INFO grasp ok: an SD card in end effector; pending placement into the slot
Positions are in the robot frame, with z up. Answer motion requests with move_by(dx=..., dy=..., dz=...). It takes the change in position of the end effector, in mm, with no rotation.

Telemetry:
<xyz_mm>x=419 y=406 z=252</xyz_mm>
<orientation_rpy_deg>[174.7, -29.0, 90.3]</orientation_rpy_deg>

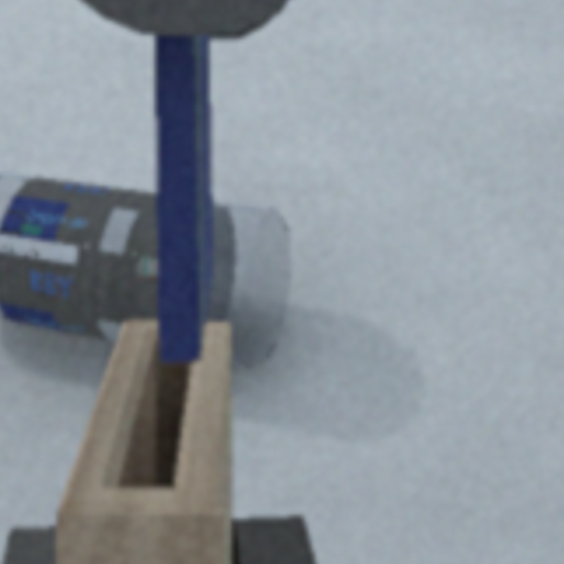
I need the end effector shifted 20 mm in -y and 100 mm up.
move_by(dx=0, dy=-20, dz=100)
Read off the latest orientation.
[174.7, -29.0, 90.3]
